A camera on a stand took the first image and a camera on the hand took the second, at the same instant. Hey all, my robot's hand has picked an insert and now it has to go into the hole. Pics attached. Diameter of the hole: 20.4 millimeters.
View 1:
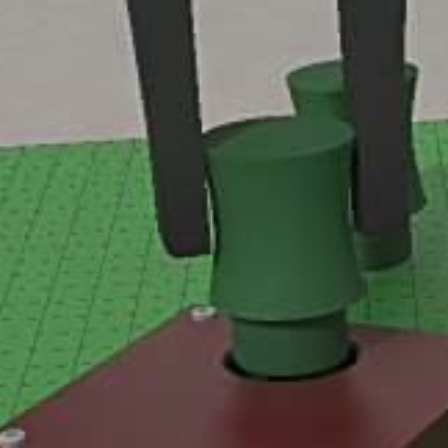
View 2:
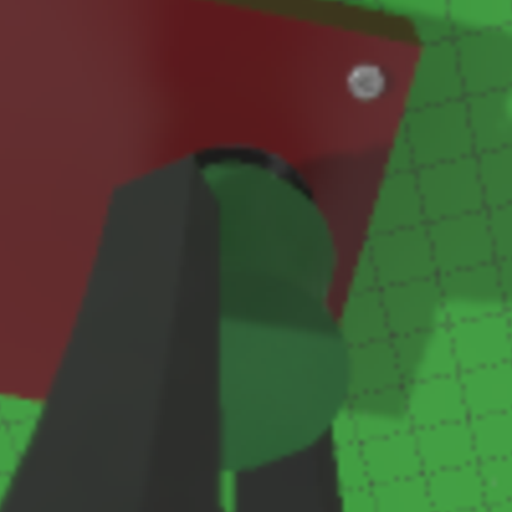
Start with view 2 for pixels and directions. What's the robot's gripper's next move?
It's lined up and straight, so slide it straight in.
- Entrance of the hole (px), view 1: (291, 356)
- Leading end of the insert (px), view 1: (291, 355)
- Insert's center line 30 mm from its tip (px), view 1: (277, 170)
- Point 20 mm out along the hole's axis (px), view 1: (282, 234)
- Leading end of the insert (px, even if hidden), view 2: (233, 224)
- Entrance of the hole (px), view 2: (233, 224)
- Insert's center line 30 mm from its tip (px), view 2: (232, 347)
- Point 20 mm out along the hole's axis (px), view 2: (232, 301)
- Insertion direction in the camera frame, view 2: [-0.02, -0.48, 0.88]
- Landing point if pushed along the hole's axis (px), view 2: (233, 224)
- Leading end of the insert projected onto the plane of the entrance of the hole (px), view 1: (291, 356)

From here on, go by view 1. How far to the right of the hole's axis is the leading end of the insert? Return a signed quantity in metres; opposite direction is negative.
0.0000
